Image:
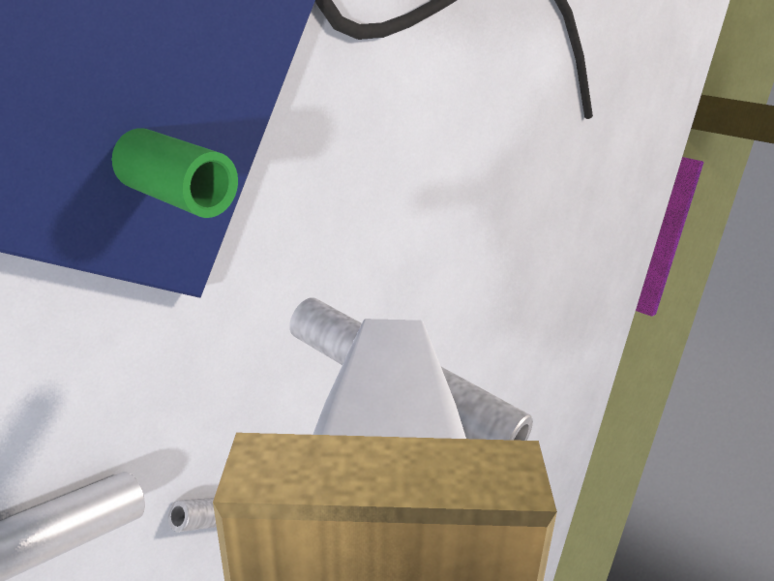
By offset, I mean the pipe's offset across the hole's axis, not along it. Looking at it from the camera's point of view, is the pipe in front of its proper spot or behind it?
behind

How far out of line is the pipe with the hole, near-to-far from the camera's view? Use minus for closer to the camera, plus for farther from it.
+20.4 mm

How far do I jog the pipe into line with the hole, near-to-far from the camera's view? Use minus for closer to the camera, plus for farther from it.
-20.4 mm

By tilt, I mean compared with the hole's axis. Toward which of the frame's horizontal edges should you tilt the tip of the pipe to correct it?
Toward the bottom edge

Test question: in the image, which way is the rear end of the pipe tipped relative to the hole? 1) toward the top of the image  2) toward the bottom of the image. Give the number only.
2

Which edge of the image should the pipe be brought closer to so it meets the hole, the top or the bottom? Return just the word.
top

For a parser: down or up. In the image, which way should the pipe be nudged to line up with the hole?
up

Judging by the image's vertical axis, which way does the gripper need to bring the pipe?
Up

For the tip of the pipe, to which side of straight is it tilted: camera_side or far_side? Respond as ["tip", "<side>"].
["tip", "camera_side"]

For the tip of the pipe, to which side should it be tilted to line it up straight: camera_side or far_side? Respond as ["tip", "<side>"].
["tip", "far_side"]

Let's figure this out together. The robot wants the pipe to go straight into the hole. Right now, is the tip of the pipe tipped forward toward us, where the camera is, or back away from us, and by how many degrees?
Forward toward us, 2 degrees.
